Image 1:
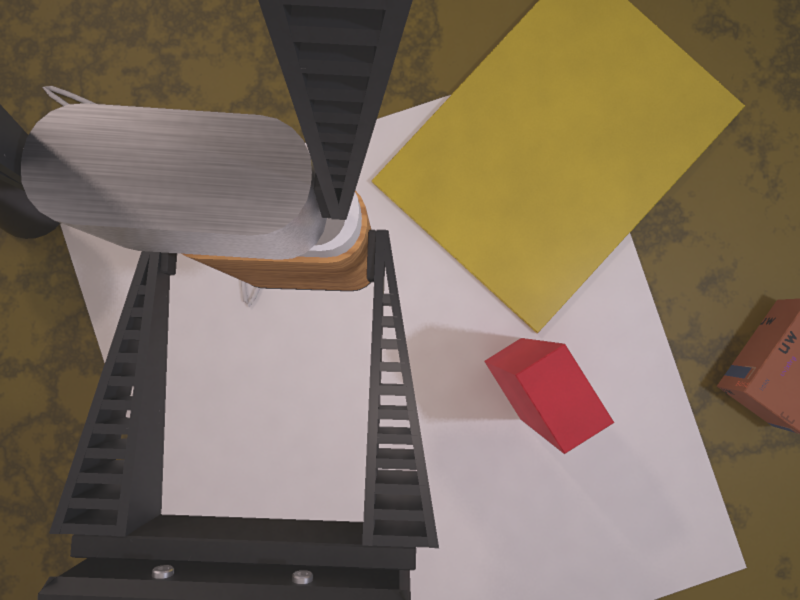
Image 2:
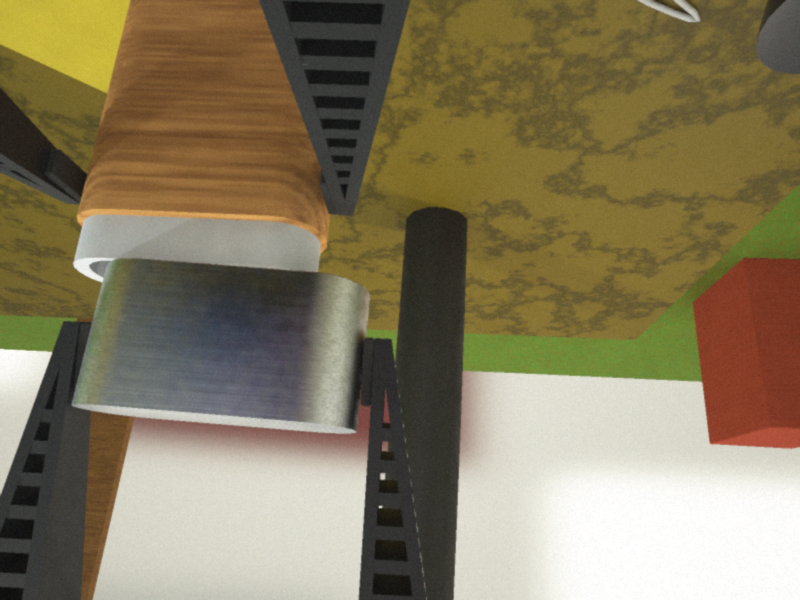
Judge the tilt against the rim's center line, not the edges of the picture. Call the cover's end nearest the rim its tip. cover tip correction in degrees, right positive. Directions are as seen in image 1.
2
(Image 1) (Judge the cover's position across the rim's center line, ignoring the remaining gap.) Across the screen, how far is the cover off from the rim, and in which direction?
10.2 mm to the left
